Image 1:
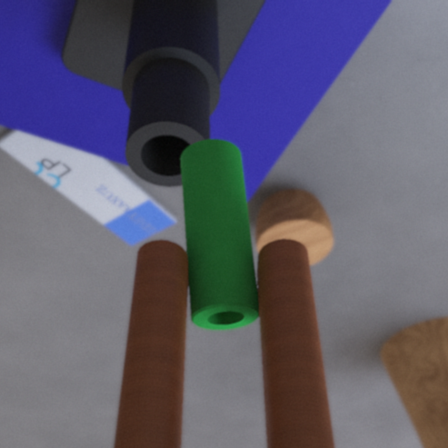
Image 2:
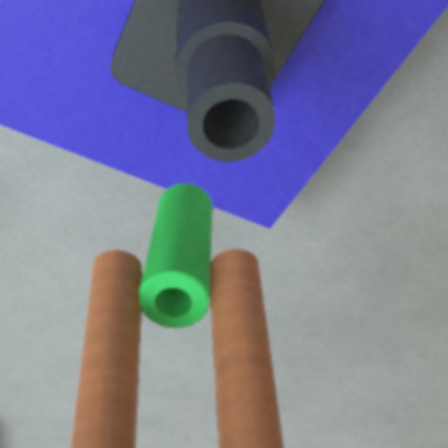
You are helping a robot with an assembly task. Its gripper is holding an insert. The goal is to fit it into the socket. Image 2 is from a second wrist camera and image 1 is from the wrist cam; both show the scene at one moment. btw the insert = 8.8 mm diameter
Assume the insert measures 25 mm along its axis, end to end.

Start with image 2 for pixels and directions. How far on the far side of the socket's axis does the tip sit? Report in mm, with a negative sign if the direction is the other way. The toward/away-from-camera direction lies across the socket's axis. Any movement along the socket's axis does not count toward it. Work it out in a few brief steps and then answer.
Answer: Image 2: tip at [185, 208], socket at [230, 124]
Image 1: tip at [210, 158], socket at [168, 156]
Let g be the gap along the axis, d the offset away from image 2's camera, and s the offset to the right in image 2
s ≈ -7.9 mm
In image 2 it looks 11.7 mm out along the axis: 0.52 g + 0.85 d + 0.07 s = 11.7
In image 1 it looks -0.1 mm out along the axis: 0.66 g - 0.73 d + 0.15 s = -0.1
Solving: g = 10.5 mm, d = 8.0 mm
Answer: 8.0
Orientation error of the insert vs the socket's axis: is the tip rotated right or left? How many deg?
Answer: right, 3°
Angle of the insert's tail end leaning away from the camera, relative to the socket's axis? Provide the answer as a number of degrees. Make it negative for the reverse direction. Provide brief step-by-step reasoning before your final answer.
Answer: If it were straight, the insert would be seen about 39° from end-on
It's seen about 28° from end-on
Its tail end leans 39 - 28 = 11° toward the camera, so its tip points away from the camera
Answer: -11
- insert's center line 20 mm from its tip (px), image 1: [222, 284]
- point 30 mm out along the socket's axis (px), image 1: [160, 306]
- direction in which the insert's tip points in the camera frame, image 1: [-0.08, -0.89, 0.44]
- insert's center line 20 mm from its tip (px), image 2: [176, 280]
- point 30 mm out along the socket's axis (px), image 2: [244, 254]
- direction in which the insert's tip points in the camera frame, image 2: [0.08, -0.57, 0.82]
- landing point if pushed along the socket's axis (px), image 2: [185, 169]
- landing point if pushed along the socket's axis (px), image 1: [210, 112]
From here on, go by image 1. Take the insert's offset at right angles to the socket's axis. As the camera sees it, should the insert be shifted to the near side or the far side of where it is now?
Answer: the far side
